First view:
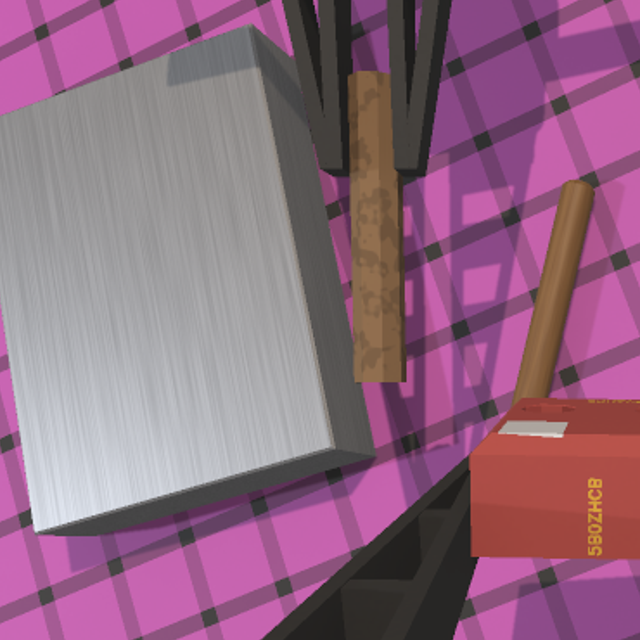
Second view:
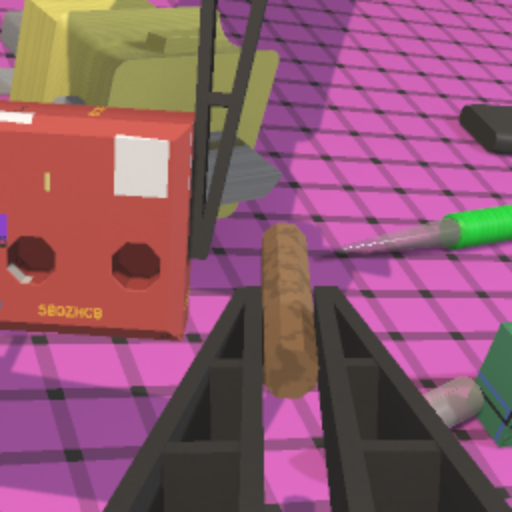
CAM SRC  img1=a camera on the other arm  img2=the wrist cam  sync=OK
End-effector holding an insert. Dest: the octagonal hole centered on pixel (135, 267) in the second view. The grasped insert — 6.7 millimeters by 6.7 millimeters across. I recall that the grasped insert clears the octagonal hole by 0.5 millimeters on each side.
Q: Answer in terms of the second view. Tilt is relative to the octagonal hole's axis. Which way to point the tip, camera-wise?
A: Away from the camera.
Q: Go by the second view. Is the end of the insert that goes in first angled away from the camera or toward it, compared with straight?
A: toward
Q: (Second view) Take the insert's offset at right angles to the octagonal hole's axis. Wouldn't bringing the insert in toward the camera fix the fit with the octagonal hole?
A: No
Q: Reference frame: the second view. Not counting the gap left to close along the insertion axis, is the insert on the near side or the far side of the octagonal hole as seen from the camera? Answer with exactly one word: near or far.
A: near
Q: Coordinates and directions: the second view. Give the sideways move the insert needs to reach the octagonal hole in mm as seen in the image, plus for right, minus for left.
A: -22 mm
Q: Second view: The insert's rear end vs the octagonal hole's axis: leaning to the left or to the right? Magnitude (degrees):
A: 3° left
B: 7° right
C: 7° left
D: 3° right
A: D
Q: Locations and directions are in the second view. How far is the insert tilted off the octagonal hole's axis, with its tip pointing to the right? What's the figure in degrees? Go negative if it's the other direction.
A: -3
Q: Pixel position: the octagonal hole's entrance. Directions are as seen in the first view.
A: (548, 408)
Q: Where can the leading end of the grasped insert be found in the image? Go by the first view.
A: (380, 382)
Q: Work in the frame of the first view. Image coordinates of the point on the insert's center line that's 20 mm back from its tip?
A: (377, 240)
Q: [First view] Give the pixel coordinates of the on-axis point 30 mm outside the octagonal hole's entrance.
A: (548, 202)
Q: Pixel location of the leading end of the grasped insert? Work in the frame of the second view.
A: (283, 243)
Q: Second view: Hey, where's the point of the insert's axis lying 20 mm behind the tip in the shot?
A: (286, 297)
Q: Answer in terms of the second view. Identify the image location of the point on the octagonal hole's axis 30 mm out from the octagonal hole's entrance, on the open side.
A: (109, 326)
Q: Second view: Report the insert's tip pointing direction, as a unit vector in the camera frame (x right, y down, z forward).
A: [0.00, -0.39, 0.92]
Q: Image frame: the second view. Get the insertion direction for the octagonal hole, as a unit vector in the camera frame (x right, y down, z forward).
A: [0.02, -0.27, 0.96]
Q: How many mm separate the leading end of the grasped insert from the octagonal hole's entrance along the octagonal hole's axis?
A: 4 mm
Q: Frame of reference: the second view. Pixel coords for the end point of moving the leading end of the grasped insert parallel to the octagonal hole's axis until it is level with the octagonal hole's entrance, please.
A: (283, 236)
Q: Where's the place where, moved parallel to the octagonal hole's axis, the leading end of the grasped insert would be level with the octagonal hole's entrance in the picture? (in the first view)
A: (381, 412)
